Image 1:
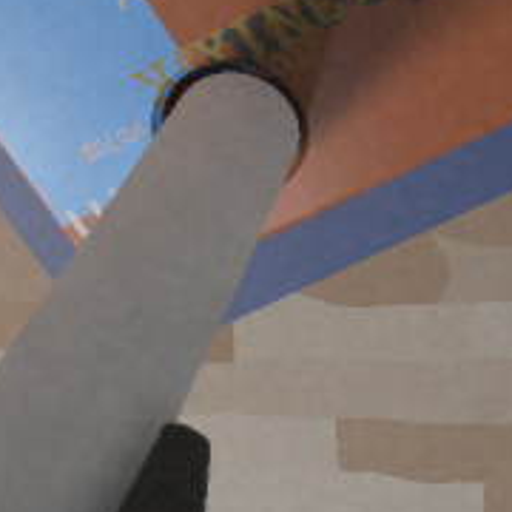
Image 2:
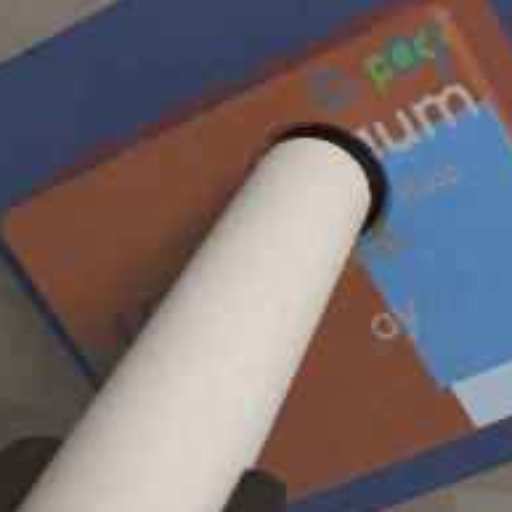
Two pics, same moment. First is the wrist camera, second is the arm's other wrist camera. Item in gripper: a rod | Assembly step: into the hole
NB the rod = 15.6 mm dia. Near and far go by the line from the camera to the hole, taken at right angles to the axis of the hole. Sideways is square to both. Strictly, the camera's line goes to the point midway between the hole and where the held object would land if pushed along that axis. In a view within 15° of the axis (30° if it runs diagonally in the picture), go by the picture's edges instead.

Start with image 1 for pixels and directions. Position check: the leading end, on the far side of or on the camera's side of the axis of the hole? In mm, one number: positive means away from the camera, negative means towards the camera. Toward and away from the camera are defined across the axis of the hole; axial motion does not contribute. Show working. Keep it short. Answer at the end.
Image 1: leading end at (236, 131), hole at (230, 130)
Image 2: leading end at (310, 192), hole at (318, 189)
Let g be the gap along the axis, d the offset away from image 1's camera, and s the offset to the right in image 1
s ≈ 0.7 mm
In image 1 it looks -0.2 mm out along the axis: 0.51 g + 0.86 d = -0.2
In image 2 it looks 0.9 mm out along the axis: 0.53 g - 0.84 d + 0.12 s = 0.9
Solving: g = 0.6 mm, d = -0.6 mm
Final answer: -0.6

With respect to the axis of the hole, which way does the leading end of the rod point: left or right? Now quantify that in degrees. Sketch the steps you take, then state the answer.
Leading end at (236, 131)
50 mm back along its center line: (77, 412)
If it were straight, that would be at (108, 417)
The difference has a component of 29.6 px left
At about 12.08 px/mm, that's 29.6 / 12.08 = 2.5 mm
Its tail end leans asin(2.5 / 50) = 3° that way, so its leading end points right
Final answer: right, 3°

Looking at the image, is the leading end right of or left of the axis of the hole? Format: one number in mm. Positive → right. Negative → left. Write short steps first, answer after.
Leading end at (236, 131), hole at (230, 130)
Gap along the axis ≈ 0.5 mm
Pushed straight in, it lands at (237, 128)
Its miss has a component of 6.0 px right
Scale that way ≈ 8.23 px/mm
Offset = 6.0 / 8.23 = 0.7 mm
Final answer: 0.7
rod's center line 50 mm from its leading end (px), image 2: (163, 453)
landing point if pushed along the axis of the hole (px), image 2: (312, 190)
